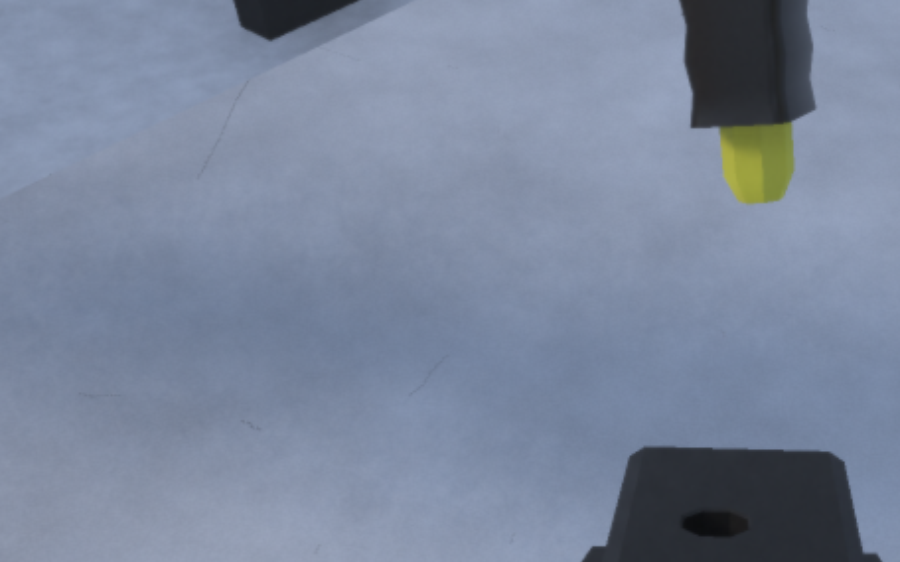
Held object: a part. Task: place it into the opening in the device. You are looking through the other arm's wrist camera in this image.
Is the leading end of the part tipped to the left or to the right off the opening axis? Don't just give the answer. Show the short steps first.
Leading end at (761, 199)
10 mm back along its center line: (751, 73)
If it were straight, that would be at (764, 73)
The difference has a component of 13.0 px to the left
At about 12.11 px/mm, that's 13.0 / 12.11 = 1.1 mm
Its back end leans asin(1.1 / 10) = 6° that way, so its leading end points to the right
So: right

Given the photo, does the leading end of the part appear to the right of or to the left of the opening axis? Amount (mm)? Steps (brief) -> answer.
Leading end at (761, 199), opening at (715, 521)
Gap along the axis ≈ 29.0 mm
Pushed straight in, it lands at (751, 506)
Its miss has a component of 35.2 px to the right
Scale that way ≈ 10.34 px/mm
Offset = 35.2 / 10.34 = 3.4 mm
So: right, 3.4 mm

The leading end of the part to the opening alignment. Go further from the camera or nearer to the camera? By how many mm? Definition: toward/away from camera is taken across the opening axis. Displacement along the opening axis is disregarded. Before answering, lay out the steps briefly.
Leading end at (761, 199), opening at (715, 521)
Gap along the axis ≈ 29.0 mm
Pushed straight in, it lands at (751, 506)
Its miss has a component of 16.2 px further from the camera
Scale that way ≈ 4.16 px/mm
Offset = 16.2 / 4.16 = 3.9 mm
So: nearer, 3.9 mm

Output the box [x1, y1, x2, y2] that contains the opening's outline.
[682, 508, 748, 535]

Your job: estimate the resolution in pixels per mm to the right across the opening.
10.5

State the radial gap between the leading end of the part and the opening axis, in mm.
5.2 mm
